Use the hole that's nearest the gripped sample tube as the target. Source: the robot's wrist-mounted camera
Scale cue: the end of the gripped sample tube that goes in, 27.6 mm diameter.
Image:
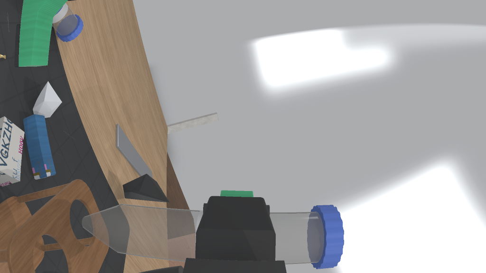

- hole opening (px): [83, 222]
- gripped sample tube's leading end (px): [84, 222]
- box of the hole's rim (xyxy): [69, 198, 95, 246]
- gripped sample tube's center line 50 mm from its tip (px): [164, 233]
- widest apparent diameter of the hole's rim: 49 px
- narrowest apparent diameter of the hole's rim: 24 px
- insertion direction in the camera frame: [-0.96, 0.25, -0.14]
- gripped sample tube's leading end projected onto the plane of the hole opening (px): [83, 222]
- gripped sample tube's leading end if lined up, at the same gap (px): [85, 222]
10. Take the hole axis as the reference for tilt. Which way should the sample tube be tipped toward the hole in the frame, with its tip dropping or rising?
dropping
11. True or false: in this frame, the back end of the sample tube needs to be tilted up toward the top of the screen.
True
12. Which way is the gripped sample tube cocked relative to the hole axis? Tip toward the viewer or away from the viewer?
away
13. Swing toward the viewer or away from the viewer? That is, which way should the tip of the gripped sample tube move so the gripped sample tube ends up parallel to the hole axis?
toward
